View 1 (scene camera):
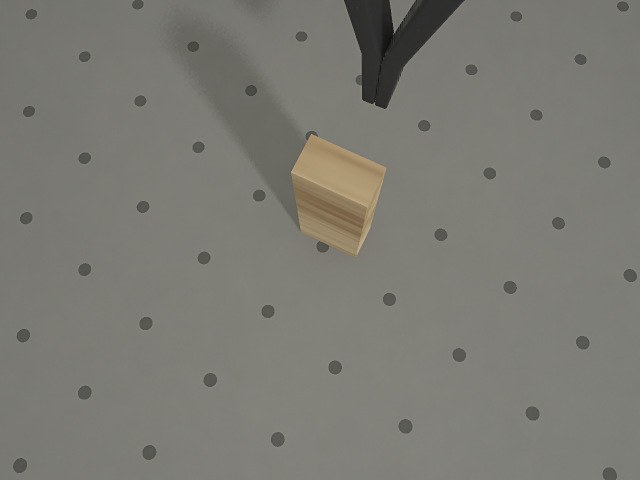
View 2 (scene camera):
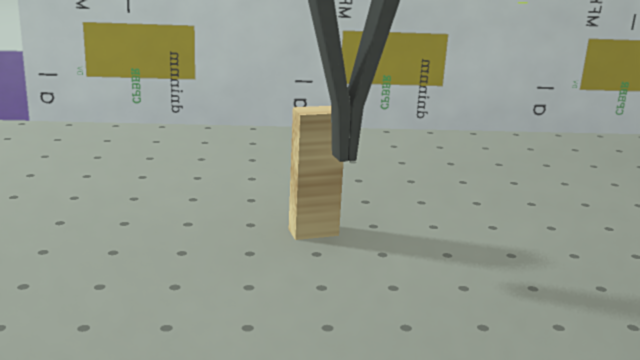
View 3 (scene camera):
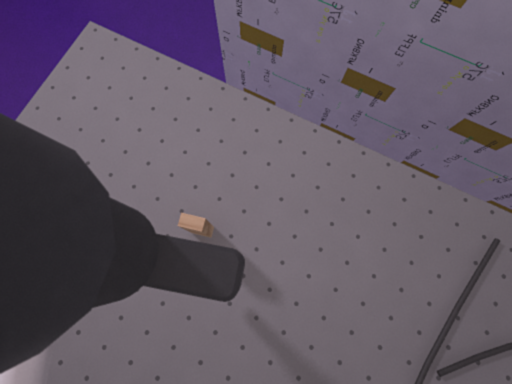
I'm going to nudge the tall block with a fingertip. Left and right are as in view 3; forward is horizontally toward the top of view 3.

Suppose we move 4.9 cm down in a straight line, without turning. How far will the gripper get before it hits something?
All the way
